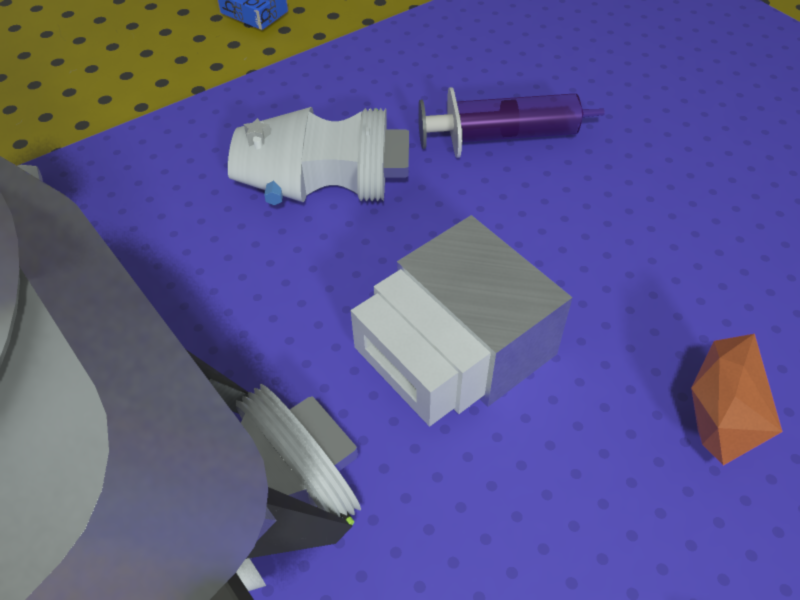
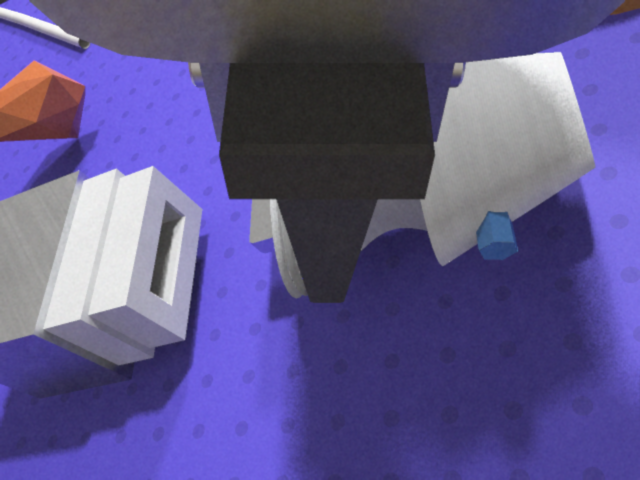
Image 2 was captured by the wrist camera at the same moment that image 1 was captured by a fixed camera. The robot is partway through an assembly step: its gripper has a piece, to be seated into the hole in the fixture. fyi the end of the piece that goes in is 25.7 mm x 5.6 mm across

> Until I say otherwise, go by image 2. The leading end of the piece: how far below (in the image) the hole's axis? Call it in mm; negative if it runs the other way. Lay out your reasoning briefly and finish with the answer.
Tip at (257, 207), hole at (168, 251)
Gap along the axis ≈ 27.6 mm
Pushed straight in, it lands at (171, 233)
Its miss has a component of 15.8 px up in the image
Scale that way ≈ 3.68 px/mm
Offset = 15.8 / 3.68 = 4.3 mm
=> -4.3
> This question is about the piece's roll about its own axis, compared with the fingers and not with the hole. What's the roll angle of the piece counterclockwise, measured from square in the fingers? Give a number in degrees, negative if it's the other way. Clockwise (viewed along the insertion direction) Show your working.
Across its tip, its midline runs from (255, 247) to (259, 170)
Square in the fingers, that would run from (255, 247) to (259, 170)
So it's rolled about 0°
=> 0
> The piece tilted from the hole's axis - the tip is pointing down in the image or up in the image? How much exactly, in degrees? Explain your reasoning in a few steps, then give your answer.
Tip at (257, 207)
50 mm back along its center line: (444, 148)
If it were straight, that would be at (444, 148)
The difference has a component of 0.0 px up in the image
At about 4.39 px/mm, that's 0.0 / 4.39 = 0.0 mm
Its back end leans asin(0.0 / 50) = 0° that way
=> 0°
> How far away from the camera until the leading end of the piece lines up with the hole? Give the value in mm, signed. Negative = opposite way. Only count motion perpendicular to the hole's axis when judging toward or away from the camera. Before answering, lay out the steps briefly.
Image 2: tip at (257, 207), hole at (168, 251)
Image 1: tip at (335, 425), hole at (389, 368)
Let g be the gap along the axis, d the offset away from image 2's camera, and s the offset downward in image 2
s ≈ -4.3 mm
In image 2 it looks 24.5 mm out along the axis: 0.81 g + 0.59 d + 0.01 s = 24.5
In image 1 it looks 5.2 mm across the axis (down is positive): 0.93 d - 0.38 s = 5.2
Solving: g = 27.5 mm, d = 3.8 mm
=> -3.8
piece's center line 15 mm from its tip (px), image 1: (297, 451)
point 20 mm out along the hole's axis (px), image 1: (343, 400)
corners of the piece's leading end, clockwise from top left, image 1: (312, 396), (356, 447), (358, 454), (314, 404)
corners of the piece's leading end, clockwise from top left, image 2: (254, 164), (264, 175), (260, 252), (249, 242)
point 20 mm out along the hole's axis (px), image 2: (230, 232)
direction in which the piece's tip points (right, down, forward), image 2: [-0.89, 0.25, 0.37]
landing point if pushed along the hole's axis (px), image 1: (400, 379)
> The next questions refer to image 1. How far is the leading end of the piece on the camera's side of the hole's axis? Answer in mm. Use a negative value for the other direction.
2.5
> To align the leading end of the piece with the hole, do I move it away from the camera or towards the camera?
away
